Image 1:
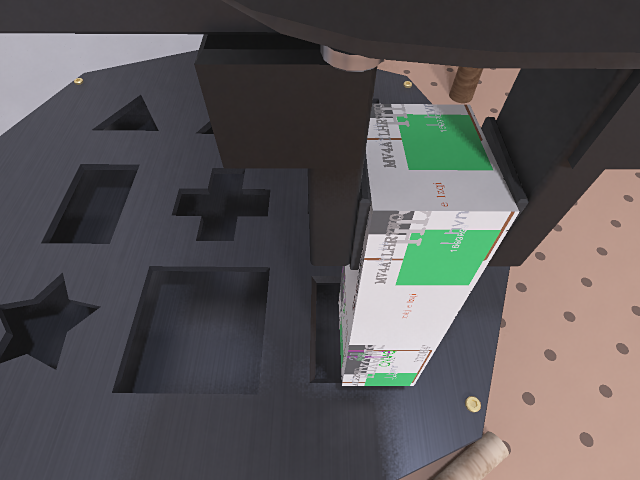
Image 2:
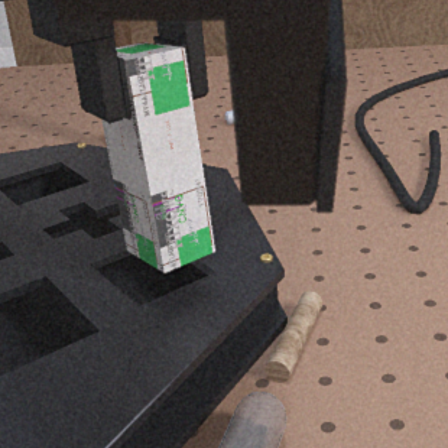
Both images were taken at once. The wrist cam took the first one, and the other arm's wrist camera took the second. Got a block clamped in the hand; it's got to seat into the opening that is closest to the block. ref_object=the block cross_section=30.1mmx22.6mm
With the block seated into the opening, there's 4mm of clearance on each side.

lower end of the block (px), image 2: (170, 250)
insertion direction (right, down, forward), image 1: [-0.01, 0.56, 0.83]
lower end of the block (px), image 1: (373, 341)
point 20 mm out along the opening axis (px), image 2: (145, 224)
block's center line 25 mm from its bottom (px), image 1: (384, 304)
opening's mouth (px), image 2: (151, 268)
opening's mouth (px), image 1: (356, 325)

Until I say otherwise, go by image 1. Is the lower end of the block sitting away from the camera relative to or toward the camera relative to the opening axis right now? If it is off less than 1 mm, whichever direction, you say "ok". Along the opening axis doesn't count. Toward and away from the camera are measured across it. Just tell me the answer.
toward
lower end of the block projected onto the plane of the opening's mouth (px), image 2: (173, 273)
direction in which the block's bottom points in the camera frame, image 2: [0.10, 0.94, 0.32]
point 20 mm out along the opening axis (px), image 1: (361, 303)

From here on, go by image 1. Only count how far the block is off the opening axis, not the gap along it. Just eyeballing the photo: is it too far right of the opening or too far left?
It's too far right.

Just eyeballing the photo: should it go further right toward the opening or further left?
It should go further left.
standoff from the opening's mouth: 10 mm
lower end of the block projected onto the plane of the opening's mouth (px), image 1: (369, 350)

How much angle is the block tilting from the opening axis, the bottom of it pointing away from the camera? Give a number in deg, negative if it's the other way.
-5

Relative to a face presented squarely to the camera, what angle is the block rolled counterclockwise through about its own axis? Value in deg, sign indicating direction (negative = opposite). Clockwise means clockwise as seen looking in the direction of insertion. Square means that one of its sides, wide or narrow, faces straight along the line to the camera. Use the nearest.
20
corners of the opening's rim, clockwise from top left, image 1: (316, 280), (391, 281), (402, 377), (315, 377)
